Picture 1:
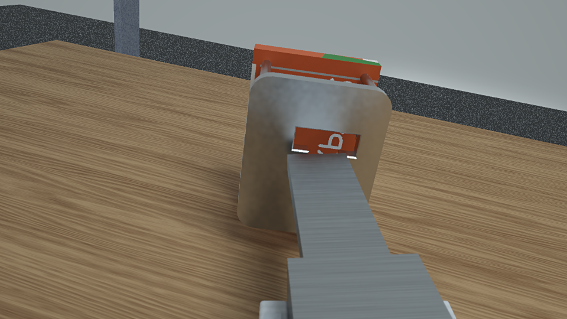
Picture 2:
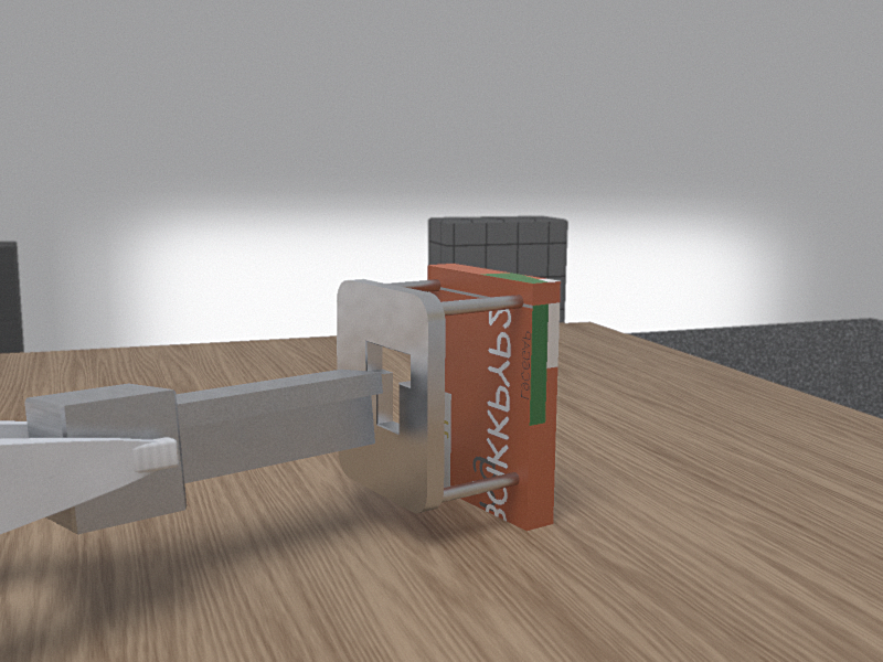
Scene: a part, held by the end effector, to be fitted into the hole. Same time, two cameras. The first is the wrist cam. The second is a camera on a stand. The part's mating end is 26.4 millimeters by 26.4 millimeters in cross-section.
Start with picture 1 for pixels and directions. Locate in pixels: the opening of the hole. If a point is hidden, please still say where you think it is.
[322, 160]
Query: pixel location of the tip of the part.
[315, 179]
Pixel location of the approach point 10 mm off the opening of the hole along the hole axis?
[324, 170]
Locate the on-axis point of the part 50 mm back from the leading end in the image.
[333, 246]
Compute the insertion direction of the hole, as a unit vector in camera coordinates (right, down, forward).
[0.00, -0.43, 0.90]
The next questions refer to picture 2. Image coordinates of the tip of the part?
[363, 406]
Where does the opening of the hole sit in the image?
[387, 388]
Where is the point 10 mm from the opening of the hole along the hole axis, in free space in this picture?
[363, 392]
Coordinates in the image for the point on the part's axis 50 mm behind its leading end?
[239, 429]
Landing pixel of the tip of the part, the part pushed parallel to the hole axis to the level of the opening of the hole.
[383, 403]
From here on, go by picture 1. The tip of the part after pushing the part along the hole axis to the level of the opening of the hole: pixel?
[314, 171]
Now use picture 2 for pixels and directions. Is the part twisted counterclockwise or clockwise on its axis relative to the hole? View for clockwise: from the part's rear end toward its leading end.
counterclockwise
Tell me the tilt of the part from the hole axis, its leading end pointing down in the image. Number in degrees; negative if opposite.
-1.1
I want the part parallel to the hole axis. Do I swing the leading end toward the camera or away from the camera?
toward
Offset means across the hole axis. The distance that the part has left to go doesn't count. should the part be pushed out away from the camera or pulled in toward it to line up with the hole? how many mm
pulled in toward the camera, 4.6 mm
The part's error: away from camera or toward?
Away from the camera.
